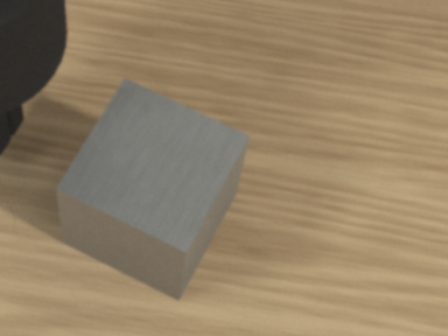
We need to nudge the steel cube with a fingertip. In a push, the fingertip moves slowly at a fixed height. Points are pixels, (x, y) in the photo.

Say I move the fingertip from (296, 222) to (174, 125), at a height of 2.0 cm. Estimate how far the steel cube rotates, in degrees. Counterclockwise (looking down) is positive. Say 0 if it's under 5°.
50
